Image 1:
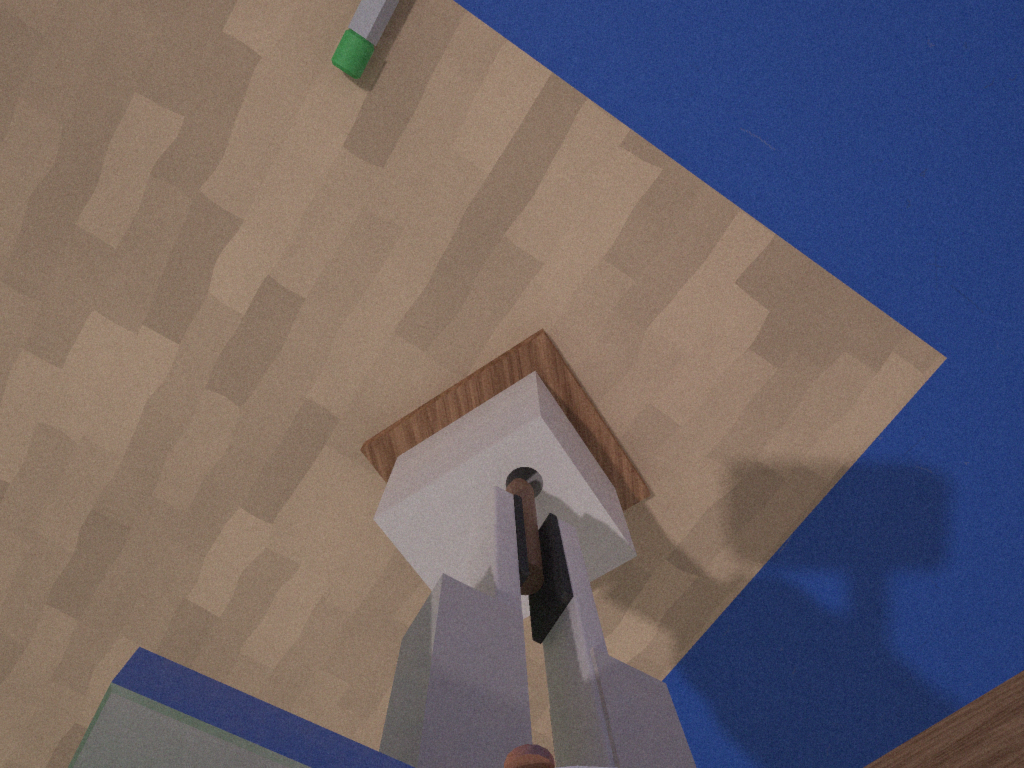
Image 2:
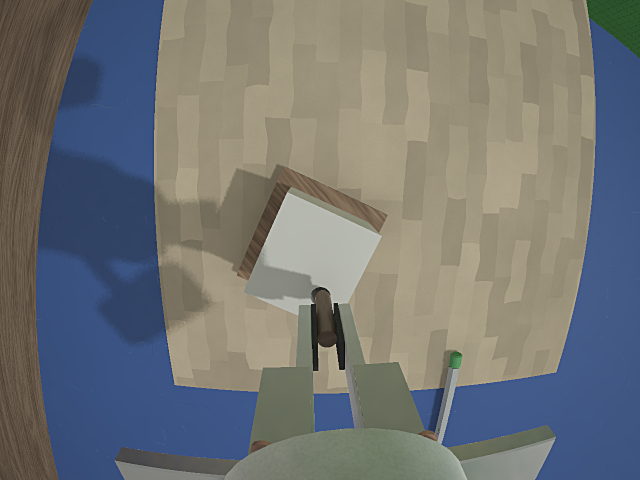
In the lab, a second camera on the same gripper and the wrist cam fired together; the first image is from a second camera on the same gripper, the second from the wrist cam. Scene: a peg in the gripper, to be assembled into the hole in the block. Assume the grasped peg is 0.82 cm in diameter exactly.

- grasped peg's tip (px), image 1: [518, 486]
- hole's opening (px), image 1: [524, 483]
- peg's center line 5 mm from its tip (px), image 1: [519, 493]
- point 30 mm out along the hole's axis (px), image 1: [526, 538]
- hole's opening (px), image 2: [320, 296]
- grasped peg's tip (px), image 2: [322, 294]
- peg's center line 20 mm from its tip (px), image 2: [324, 310]
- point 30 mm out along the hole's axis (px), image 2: [322, 319]
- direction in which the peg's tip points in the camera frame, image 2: [-0.03, -0.24, 0.97]
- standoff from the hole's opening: 0.2 mm
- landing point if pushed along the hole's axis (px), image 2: [322, 294]
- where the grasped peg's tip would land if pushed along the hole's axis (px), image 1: [518, 485]

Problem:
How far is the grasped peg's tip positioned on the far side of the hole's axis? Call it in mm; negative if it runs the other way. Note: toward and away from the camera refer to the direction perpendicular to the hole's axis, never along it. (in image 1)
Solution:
0.6
